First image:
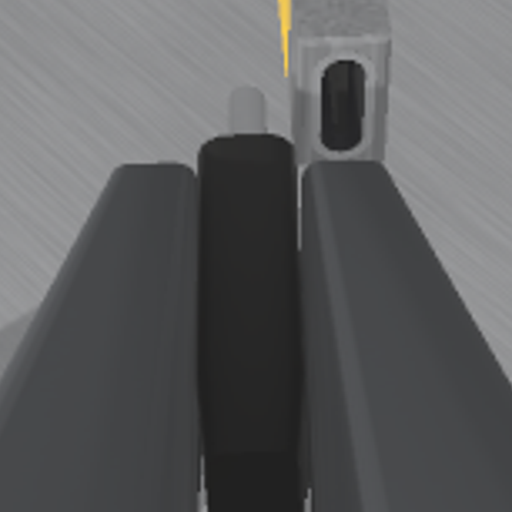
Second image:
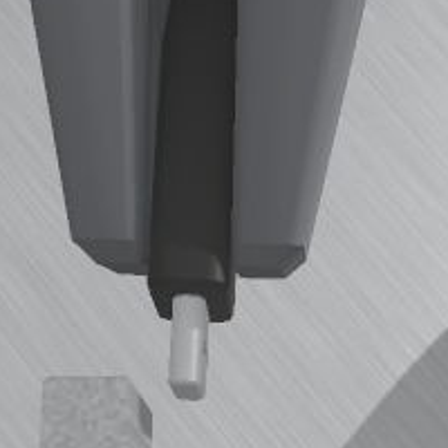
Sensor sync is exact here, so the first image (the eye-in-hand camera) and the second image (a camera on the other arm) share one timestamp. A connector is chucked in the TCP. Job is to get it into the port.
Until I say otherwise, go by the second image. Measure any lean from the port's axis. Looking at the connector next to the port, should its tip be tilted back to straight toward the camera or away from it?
Its tip should be tilted back toward the camera.
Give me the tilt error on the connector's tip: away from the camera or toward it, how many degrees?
Away from the camera, 3°
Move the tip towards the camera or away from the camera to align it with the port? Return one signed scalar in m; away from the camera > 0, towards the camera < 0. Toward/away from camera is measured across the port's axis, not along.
-0.001
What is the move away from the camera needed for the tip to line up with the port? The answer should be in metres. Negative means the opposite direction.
-0.001
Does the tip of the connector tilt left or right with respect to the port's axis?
Left
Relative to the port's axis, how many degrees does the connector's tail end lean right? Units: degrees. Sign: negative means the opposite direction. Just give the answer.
+2
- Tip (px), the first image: (248, 129)
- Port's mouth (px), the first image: (342, 106)
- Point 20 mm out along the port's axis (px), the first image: (370, 327)
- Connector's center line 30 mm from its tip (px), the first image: (254, 464)
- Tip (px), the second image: (187, 392)
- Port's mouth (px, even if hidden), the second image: (101, 393)
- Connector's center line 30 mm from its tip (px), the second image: (206, 38)
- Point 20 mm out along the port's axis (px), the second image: (108, 154)
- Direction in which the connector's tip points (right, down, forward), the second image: [-0.03, 0.98, -0.21]
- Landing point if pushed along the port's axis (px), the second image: (187, 396)
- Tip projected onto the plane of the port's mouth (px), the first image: (248, 126)
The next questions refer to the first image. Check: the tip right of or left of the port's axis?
Left
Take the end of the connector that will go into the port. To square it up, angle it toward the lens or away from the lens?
Toward the lens
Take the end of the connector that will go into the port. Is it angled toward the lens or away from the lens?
Away from the lens
